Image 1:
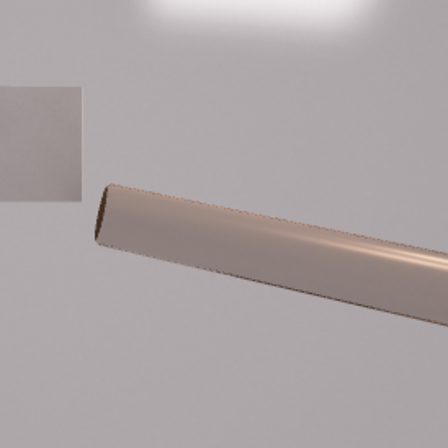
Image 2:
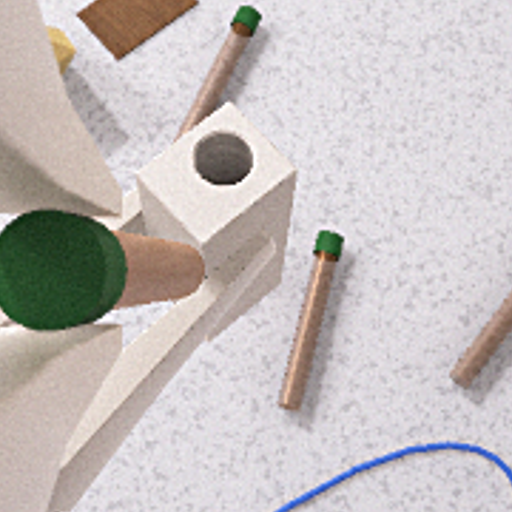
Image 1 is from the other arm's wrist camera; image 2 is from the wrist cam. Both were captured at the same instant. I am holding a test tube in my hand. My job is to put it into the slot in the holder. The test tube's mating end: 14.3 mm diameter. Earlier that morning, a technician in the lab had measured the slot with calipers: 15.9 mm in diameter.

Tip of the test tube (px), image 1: (101, 213)
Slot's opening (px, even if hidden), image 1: (72, 139)
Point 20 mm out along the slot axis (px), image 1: (142, 139)
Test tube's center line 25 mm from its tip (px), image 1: (213, 238)
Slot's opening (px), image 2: (223, 158)
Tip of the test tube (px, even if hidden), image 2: (177, 270)
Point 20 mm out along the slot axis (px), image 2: (223, 121)
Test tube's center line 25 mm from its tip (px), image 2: (159, 270)
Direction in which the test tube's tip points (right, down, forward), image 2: [0.13, 0.00, 0.99]
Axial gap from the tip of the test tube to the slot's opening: 2 mm
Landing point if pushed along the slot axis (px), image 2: (178, 273)
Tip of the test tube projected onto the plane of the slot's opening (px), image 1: (90, 213)
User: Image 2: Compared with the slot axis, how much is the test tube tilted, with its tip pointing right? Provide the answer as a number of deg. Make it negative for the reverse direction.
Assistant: 8
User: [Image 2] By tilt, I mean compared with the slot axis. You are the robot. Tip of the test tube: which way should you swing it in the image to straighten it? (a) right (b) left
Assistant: b
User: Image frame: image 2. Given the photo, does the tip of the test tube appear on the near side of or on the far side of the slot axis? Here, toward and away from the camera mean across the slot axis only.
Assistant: Near side
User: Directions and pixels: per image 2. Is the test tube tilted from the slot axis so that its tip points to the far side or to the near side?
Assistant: Far side
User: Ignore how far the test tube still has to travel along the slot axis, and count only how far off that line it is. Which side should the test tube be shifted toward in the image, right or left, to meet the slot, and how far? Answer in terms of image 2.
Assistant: Right, 14 mm
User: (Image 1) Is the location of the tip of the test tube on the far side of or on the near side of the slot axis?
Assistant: Near side
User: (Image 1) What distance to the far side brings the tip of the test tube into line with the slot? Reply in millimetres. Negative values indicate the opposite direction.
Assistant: 29
